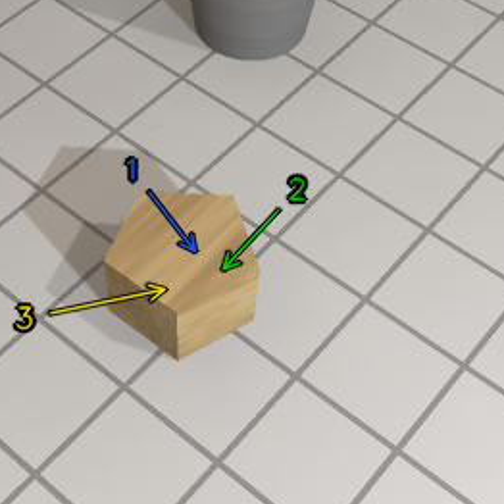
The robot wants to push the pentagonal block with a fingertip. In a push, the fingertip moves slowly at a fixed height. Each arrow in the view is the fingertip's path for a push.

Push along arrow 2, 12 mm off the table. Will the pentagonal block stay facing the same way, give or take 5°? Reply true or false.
false
